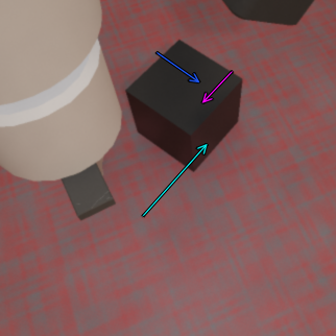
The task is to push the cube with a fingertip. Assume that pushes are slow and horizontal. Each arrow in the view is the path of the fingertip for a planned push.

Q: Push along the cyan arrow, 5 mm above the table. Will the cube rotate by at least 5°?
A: Yes.
